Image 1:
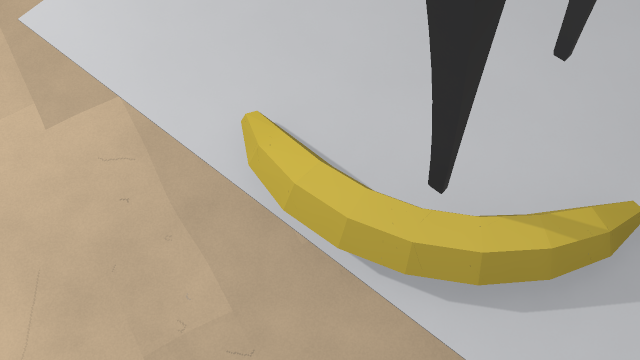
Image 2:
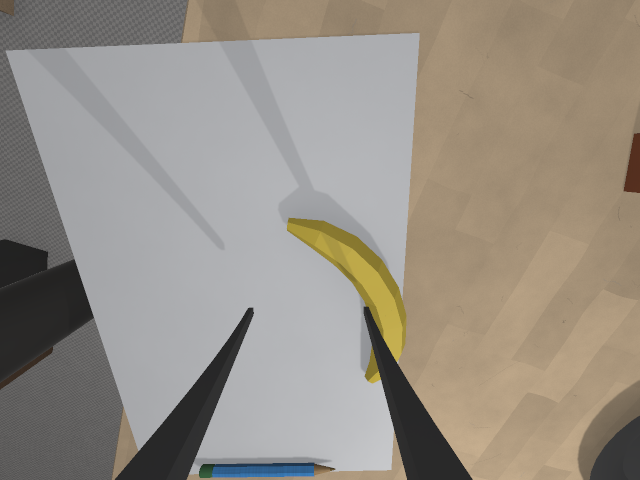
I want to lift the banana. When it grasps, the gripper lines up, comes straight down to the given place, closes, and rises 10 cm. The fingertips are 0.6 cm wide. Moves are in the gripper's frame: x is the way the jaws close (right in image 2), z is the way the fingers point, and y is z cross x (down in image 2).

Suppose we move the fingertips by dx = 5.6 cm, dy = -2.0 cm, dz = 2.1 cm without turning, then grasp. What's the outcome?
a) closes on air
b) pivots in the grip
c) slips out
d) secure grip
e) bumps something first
d

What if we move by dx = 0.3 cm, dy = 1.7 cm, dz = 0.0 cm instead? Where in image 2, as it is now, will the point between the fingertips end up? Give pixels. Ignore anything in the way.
(313, 330)

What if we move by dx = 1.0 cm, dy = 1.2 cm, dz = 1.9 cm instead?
(322, 309)

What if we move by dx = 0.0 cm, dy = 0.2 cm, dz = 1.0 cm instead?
(309, 305)

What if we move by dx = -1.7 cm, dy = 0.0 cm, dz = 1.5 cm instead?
(287, 299)

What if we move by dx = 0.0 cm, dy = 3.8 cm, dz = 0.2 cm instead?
(309, 351)

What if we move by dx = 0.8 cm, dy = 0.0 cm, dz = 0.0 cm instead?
(319, 309)
